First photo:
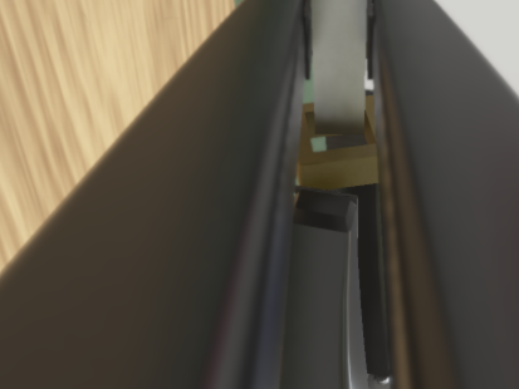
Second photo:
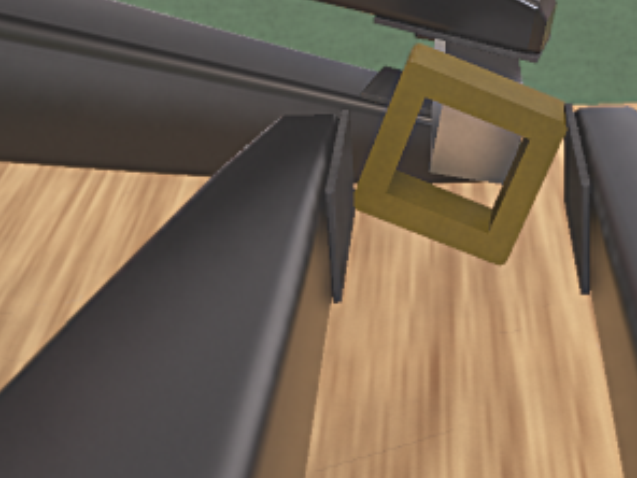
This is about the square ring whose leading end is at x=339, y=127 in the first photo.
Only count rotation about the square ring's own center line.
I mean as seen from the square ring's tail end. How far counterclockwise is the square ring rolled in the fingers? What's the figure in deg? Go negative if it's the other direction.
-23
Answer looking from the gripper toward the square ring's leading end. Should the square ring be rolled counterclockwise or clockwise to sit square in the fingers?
counterclockwise
